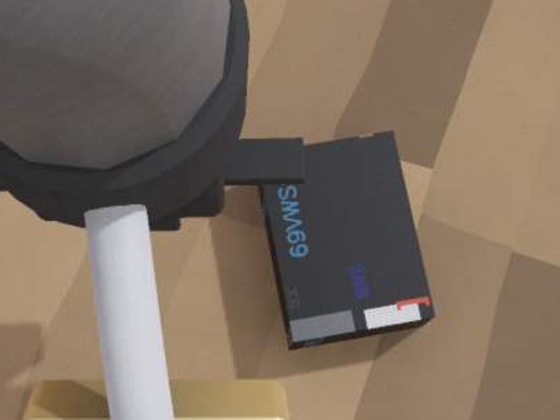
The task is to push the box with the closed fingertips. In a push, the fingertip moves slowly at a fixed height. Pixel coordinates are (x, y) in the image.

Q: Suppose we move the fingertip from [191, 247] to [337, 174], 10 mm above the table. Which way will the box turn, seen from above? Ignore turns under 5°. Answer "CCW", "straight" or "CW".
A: CW
